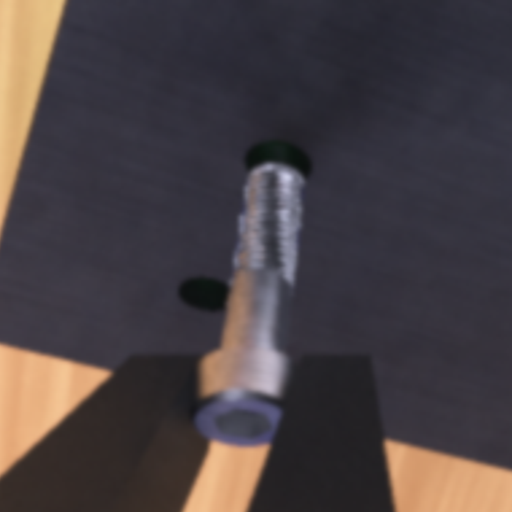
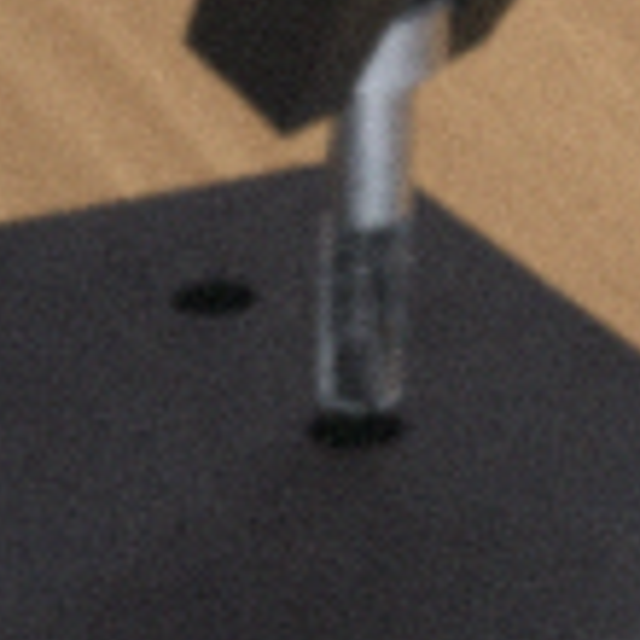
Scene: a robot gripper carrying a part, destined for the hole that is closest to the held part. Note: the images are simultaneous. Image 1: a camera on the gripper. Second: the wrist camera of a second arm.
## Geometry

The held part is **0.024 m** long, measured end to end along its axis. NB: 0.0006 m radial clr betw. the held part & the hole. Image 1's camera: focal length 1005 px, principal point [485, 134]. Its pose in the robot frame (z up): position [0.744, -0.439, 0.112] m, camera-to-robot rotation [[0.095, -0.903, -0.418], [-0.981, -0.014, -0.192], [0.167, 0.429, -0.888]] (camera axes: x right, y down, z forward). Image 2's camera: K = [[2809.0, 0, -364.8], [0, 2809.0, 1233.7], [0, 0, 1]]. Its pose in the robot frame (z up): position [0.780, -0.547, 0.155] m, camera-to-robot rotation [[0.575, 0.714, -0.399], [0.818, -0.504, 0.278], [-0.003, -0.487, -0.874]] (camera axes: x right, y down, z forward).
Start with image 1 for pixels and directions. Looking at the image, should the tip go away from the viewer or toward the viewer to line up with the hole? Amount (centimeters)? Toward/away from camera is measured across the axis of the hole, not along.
0.0 cm

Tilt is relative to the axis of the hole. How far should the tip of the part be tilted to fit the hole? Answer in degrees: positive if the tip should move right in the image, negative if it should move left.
+3°

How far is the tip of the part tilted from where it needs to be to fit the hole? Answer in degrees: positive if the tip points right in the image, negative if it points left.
-3°
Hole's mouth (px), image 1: [278, 164]
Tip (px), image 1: [276, 181]
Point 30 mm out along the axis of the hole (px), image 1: [215, 477]
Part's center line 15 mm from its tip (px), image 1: [257, 322]
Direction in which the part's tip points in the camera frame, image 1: [-0.05, -0.70, 0.71]
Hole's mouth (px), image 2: [356, 429]
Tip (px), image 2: [359, 394]
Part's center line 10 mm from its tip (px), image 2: [366, 234]
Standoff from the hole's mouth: 0.2 cm
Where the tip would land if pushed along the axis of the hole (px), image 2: [356, 430]
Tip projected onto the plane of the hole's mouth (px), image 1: [280, 162]
